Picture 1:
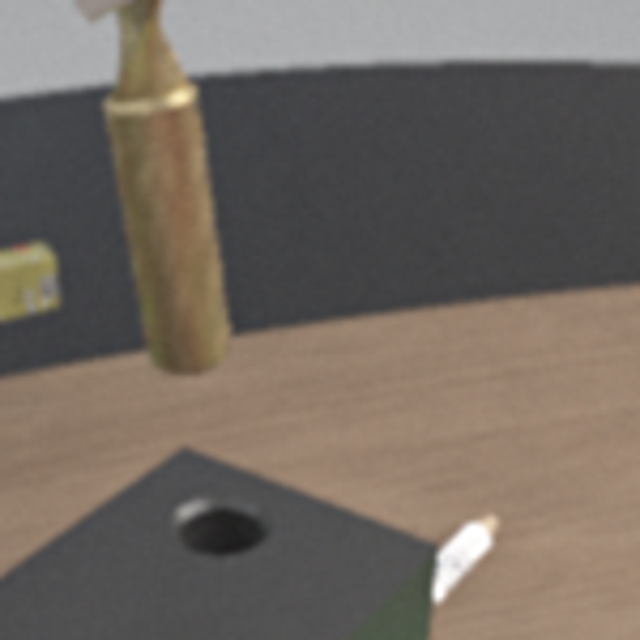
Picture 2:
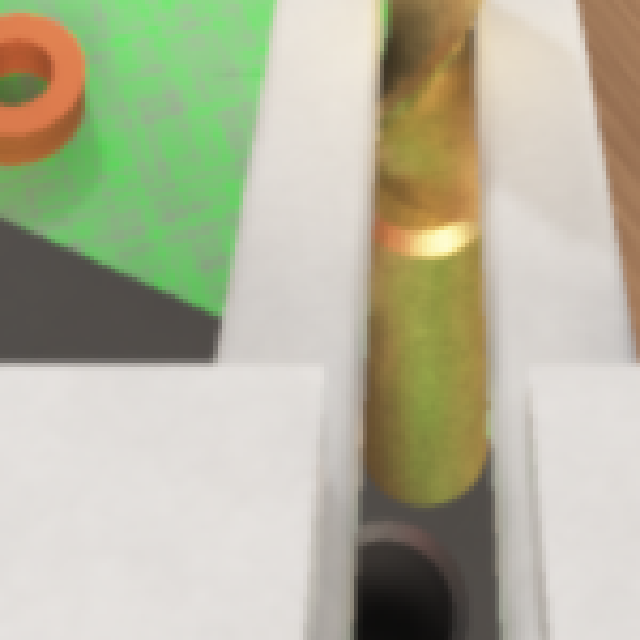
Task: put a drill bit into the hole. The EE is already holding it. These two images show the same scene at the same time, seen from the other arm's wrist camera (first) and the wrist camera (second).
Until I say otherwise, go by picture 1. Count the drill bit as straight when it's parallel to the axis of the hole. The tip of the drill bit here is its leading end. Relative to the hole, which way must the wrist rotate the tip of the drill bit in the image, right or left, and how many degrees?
Left, 6.5 degrees
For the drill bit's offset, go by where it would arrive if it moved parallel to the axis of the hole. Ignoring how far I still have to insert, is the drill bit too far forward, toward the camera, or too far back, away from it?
It's too far back.
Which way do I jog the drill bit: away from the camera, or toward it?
toward
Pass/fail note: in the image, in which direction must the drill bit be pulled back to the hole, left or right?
Right
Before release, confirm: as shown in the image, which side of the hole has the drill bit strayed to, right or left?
Left
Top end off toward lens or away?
toward
